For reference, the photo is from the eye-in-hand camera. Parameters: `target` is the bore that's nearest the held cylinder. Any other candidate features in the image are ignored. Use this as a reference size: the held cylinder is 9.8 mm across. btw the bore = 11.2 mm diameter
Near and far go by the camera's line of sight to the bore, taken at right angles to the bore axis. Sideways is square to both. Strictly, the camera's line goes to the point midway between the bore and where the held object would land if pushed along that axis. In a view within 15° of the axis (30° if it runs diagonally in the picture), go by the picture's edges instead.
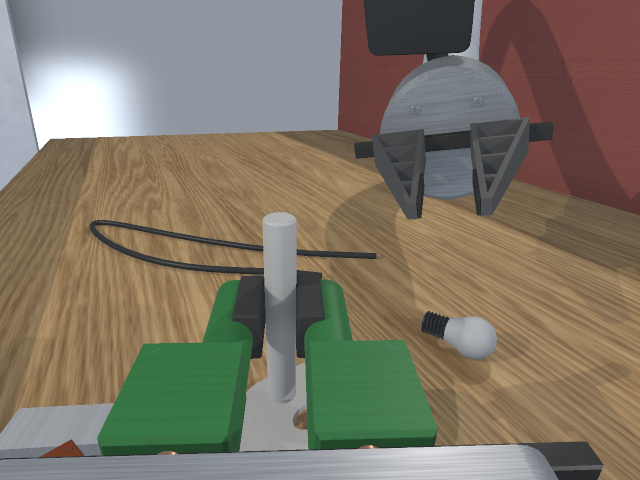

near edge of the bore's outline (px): (312, 427)
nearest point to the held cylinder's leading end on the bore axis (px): (297, 393)
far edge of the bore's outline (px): (302, 406)
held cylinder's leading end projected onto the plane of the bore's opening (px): (292, 416)
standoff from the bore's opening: 11.5 mm
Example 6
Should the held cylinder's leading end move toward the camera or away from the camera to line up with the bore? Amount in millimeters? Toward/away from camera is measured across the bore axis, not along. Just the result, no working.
3.4 mm toward
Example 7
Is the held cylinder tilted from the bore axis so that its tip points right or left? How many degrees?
18° left
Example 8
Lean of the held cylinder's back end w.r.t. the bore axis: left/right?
right
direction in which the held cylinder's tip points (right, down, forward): [-0.03, 0.91, 0.42]
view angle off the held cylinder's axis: 45°
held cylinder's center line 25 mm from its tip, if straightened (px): (256, 340)
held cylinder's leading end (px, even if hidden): (281, 394)
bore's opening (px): (307, 416)
